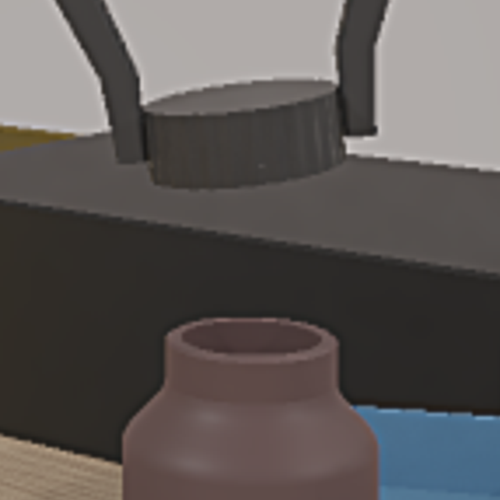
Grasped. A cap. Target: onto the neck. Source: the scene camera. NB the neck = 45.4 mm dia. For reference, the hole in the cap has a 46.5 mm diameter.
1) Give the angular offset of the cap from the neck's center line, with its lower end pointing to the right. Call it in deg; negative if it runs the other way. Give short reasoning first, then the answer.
Lower end at [248, 168]
10 mm back along its center line: [244, 131]
If it were straight, that would be at [248, 130]
The difference has a component of 4.7 px to the left
At about 3.85 px/mm, that's 4.7 / 3.85 = 1.2 mm
Its upper end leans asin(1.2 / 10) = 7° that way, so its lower end points to the right
Final answer: 7
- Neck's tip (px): [251, 337]
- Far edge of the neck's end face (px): [251, 317]
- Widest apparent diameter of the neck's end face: 164 px
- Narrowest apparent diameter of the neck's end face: 41 px
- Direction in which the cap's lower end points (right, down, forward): [0.13, 0.98, 0.16]
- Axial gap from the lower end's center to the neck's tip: 45.4 mm
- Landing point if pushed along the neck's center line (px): [246, 337]
